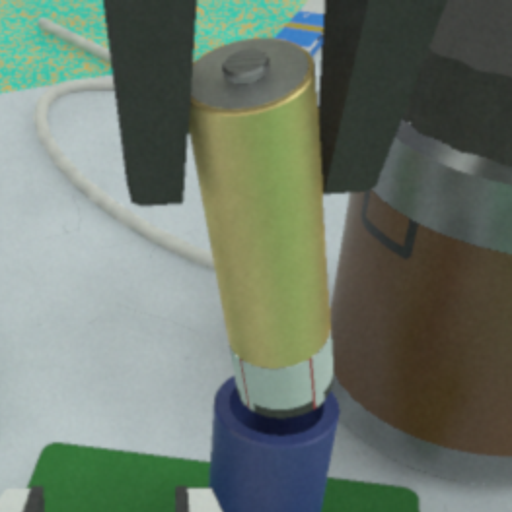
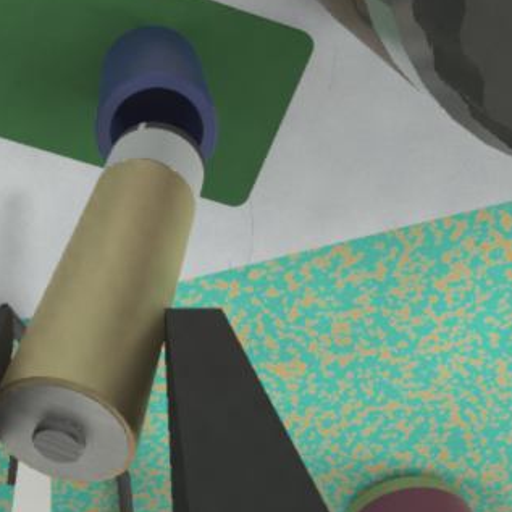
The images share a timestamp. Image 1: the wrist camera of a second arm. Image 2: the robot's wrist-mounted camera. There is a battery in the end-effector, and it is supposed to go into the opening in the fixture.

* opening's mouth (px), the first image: (276, 403)
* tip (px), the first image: (285, 381)
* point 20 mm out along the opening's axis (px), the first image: (290, 296)
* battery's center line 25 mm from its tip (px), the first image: (269, 253)
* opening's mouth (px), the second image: (156, 132)
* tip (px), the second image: (158, 163)
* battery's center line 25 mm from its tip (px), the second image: (121, 266)
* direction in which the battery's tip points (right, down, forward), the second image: [0.21, -0.50, 0.84]
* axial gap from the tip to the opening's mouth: 6.4 mm
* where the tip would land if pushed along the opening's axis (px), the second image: (156, 146)
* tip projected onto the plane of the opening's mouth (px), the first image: (280, 414)
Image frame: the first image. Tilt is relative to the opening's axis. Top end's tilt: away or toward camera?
toward
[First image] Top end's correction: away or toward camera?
away
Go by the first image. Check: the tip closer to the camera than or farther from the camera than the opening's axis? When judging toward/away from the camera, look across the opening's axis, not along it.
closer
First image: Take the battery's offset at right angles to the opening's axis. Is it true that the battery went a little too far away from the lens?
No
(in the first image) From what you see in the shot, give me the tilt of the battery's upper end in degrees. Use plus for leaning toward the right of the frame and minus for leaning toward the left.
-9°
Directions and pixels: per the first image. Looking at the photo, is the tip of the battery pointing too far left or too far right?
It's pointing too far right.
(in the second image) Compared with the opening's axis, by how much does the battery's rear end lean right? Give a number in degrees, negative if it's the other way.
-13
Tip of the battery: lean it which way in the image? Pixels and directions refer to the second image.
Left
